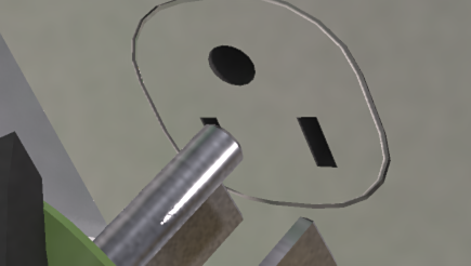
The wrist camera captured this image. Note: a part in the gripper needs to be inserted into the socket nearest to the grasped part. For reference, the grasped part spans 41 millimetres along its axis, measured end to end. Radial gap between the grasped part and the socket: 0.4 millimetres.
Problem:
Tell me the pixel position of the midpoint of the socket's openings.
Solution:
(249, 106)
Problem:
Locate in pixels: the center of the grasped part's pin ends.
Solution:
(251, 181)
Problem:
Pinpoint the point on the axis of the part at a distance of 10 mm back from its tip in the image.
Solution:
(185, 253)
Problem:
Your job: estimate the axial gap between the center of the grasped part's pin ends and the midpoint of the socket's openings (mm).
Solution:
12.3
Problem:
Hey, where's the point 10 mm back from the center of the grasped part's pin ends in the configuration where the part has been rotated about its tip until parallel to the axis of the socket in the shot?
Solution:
(209, 255)
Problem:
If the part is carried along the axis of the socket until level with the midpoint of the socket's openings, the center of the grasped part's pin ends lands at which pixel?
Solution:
(292, 105)
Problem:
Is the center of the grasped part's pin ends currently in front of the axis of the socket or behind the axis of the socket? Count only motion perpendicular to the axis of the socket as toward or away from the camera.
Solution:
In front
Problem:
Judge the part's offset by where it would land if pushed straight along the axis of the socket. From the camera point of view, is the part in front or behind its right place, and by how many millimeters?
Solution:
In front, 3.6 mm
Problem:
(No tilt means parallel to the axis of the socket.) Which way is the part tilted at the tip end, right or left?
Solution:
Right
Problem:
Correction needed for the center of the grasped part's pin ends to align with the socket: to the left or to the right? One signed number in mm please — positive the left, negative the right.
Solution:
4.0
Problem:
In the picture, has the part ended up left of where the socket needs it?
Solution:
No
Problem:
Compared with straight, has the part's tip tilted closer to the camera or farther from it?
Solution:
Closer to the camera.
